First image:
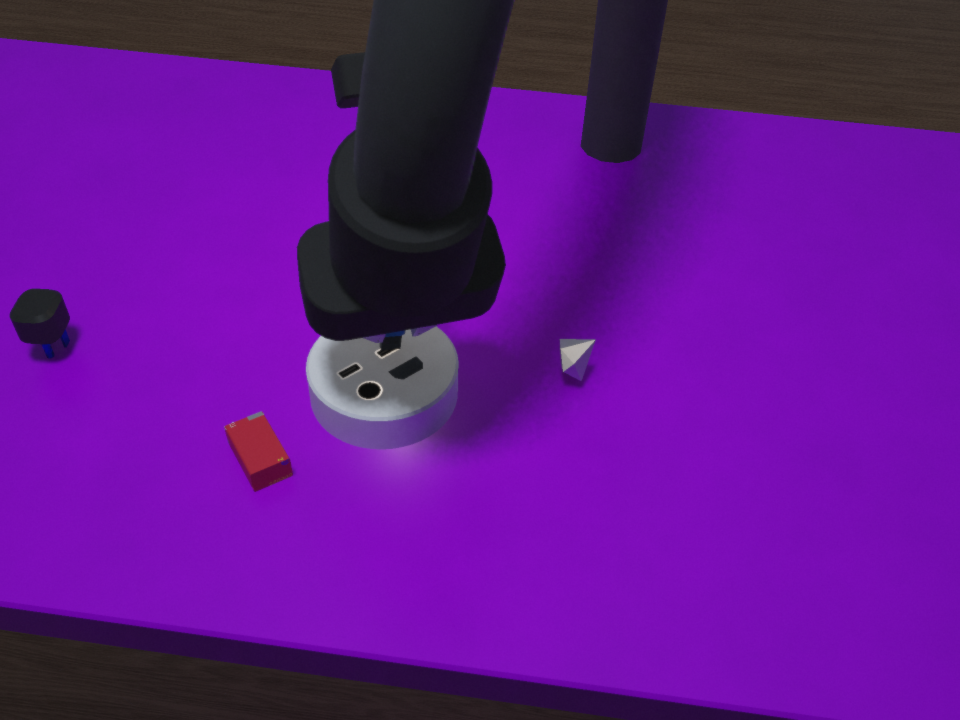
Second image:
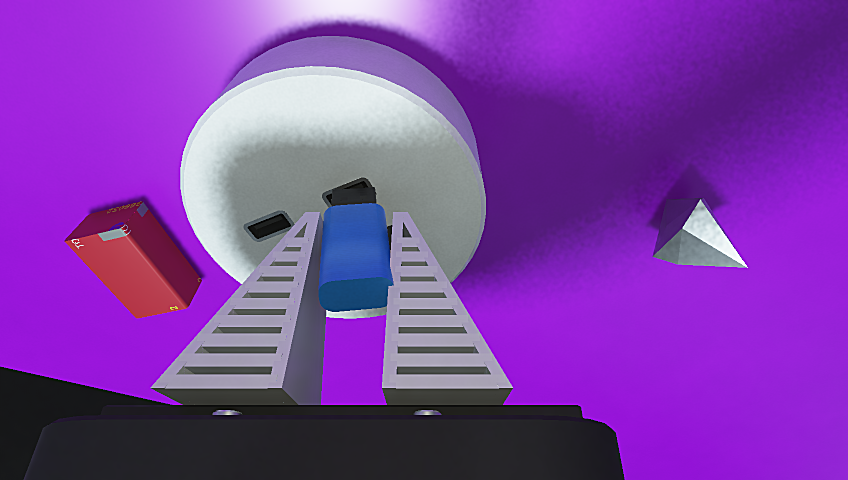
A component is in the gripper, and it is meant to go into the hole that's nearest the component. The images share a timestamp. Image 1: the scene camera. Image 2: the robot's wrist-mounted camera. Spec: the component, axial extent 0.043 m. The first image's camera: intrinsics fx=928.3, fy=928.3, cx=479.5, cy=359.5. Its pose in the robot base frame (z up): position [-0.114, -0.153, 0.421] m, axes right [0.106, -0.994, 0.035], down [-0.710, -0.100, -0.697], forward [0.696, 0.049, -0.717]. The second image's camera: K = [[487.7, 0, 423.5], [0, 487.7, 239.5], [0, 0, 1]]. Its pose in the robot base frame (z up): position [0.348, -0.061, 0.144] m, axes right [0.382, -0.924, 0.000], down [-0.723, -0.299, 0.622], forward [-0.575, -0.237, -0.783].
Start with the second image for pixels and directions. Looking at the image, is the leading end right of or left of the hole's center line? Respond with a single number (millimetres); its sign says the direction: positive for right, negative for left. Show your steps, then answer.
Leading end at [354, 195], hole at [349, 195]
Gap along the axis ≈ 1.0 mm
Pushed straight in, it lands at [354, 193]
Its miss has a component of 5.1 px right
Scale that way ≈ 3.55 px/mm
Offset = 5.1 / 3.55 = 1.4 mm
Answer: 1.4
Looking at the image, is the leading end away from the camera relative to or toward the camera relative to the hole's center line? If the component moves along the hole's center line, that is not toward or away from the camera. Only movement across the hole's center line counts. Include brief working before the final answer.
The second image: leading end at [354, 195], hole at [349, 195]
The first image: leading end at [389, 347], hole at [387, 350]
Let g be the gap along the axis, d the offset away from the second image's camera, and s the offset to the right in the second image
s ≈ 1.4 mm
In the second image it looks -0.4 mm out along the axis: 0.56 g + 0.83 d - 0.01 s = -0.4
In the first image it looks 1.4 mm out along the axis: 0.71 g - 0.71 d - 0.06 s = 1.4
Solving: g = 1.0 mm, d = -1.1 mm
Answer: Toward
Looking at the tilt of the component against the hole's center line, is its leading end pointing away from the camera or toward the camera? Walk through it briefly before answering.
Leading end at [354, 195]
30 mm back along its center line: [356, 258]
If it were straight, that would be at [340, 265]
The difference has a component of 8.8 px toward the camera
At about 3.19 px/mm, that's 8.8 / 3.19 = 2.8 mm
Its back end leans asin(2.8 / 30) = 5° that way, so its leading end points away from the camera
Answer: Away
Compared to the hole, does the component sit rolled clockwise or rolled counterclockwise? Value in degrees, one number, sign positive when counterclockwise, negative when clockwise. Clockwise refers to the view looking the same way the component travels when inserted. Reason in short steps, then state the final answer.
Across its leading end, its midline runs from [332, 196] to [375, 193]
Matched to the hole, that would run from [335, 203] to [373, 186]
So it's rolled about 24° clockwise
Answer: -24
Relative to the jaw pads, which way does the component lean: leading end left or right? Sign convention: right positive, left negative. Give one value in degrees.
-7
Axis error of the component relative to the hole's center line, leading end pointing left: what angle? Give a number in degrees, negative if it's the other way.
6
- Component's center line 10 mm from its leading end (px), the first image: [391, 334]
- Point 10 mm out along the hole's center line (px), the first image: [386, 338]
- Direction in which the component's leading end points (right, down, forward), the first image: [-0.14, 0.75, 0.64]
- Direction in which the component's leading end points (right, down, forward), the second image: [-0.13, -0.57, 0.81]
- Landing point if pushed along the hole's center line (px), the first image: [390, 348]
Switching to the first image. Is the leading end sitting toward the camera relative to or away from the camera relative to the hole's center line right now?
Away
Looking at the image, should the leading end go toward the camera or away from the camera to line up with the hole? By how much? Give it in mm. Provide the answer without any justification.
Toward, 1.0 mm
